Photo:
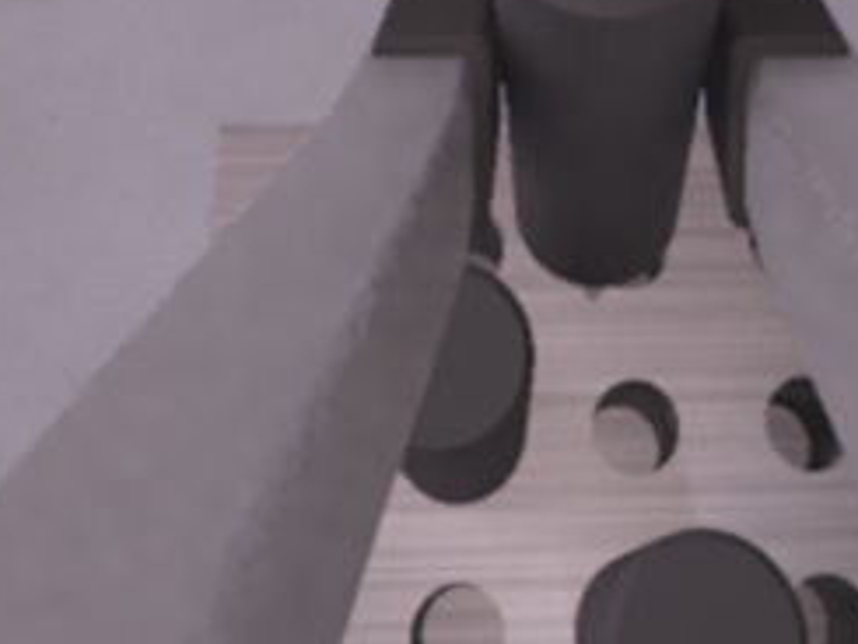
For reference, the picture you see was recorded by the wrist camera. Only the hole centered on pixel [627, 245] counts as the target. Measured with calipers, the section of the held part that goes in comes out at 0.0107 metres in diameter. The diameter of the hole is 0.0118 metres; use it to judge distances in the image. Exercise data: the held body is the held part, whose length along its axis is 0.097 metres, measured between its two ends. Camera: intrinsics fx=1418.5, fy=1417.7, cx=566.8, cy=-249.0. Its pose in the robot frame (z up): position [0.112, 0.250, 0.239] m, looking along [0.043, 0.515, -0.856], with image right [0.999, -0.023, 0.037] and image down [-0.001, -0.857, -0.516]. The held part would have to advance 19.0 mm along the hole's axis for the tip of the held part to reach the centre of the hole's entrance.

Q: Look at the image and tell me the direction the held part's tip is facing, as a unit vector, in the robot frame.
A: [0.03, -0.09, -1.00]
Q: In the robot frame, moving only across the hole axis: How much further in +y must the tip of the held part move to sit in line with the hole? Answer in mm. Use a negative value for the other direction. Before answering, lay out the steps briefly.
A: Move right ≈ 6.1 mm, along [1.00, -0.02, 0.00]
Move down in the image ≈ -9.7 mm, along [-0.02, -1.00, 0.00]
y: 6.1 × -0.02 + -9.7 × -1.0 = 9.6 mm
Final answer: 9.6
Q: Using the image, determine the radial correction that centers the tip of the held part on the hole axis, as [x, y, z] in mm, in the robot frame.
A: [6.3, 9.5, 0.0]
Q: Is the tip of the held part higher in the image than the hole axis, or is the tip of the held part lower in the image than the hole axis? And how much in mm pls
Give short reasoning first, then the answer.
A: Tip at (592, 292), hole at (627, 245)
Gap along the axis ≈ 19.0 mm
Pushed straight in, it lands at (585, 318)
Its miss has a component of 73.0 px down in the image
Scale that way ≈ 7.57 px/mm
Offset = 73.0 / 7.57 = 9.6 mm
Final answer: Lower, 9.6 mm
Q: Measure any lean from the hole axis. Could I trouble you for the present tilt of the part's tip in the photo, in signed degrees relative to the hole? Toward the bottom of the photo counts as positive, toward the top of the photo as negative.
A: +5°
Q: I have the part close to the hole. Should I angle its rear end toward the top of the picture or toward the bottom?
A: Bottom
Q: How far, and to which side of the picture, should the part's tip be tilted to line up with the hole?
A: 2° to the left
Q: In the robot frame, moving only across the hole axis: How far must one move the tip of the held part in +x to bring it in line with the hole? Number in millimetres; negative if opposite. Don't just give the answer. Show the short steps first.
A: Move right ≈ 6.1 mm, along [1.00, -0.02, 0.00]
Move down in the image ≈ -9.7 mm, along [-0.02, -1.00, 0.00]
x: 6.1 × 1.0 + -9.7 × -0.02 = 6.3 mm
Final answer: 6.3
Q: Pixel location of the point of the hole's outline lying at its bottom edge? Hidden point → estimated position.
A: (628, 289)
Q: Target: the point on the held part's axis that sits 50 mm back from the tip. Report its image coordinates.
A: (599, 145)
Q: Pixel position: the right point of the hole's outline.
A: (669, 246)
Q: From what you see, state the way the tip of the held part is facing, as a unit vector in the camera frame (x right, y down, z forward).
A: [0.00, 0.59, 0.81]
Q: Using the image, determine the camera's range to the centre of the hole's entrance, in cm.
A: 21.1 cm
